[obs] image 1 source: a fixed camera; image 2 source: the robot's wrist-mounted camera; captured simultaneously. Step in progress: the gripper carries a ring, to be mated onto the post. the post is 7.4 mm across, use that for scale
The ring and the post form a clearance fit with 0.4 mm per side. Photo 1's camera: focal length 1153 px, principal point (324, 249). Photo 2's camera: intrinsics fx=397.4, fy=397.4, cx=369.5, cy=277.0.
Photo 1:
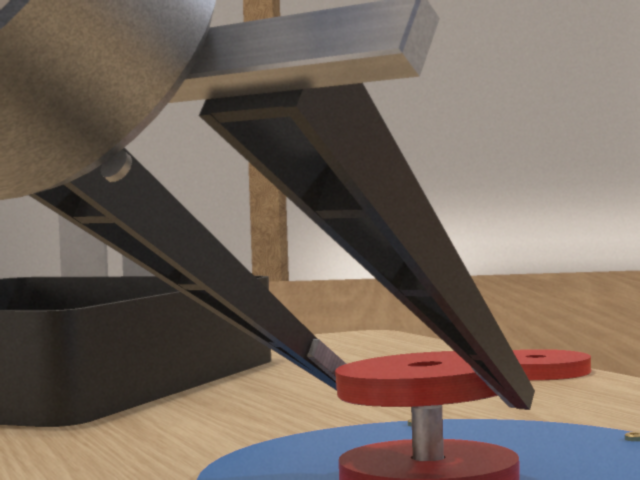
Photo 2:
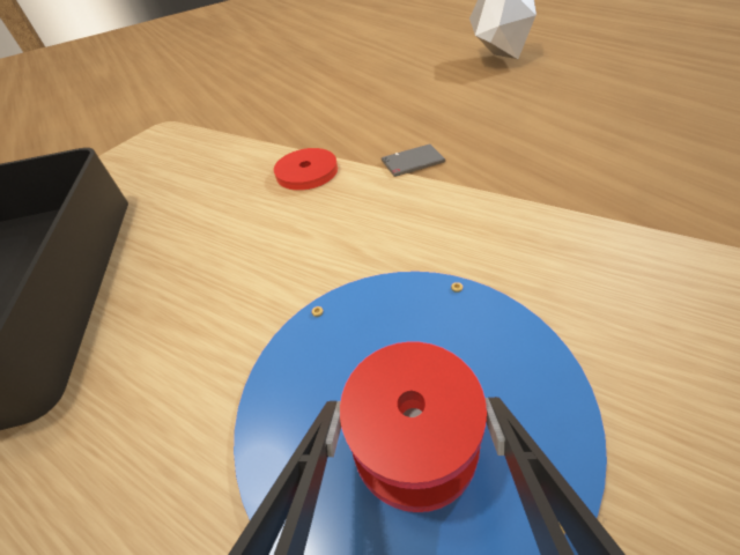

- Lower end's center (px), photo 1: (426, 390)
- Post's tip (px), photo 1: (426, 406)
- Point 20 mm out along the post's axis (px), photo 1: (424, 322)
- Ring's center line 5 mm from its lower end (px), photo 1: (425, 369)
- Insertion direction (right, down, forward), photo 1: [0.03, 1.00, 0.04]
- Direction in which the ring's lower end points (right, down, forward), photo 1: [0.08, 1.00, 0.04]
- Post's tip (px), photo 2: (413, 419)
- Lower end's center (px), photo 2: (412, 412)
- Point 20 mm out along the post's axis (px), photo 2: (411, 388)
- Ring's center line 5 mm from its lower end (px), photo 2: (411, 405)
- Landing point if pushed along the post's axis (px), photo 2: (412, 417)
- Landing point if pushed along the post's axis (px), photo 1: (427, 405)
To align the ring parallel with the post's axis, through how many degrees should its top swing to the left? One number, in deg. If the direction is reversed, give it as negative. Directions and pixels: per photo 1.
-3
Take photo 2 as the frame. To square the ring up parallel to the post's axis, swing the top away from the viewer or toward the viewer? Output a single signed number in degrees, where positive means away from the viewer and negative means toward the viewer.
+1
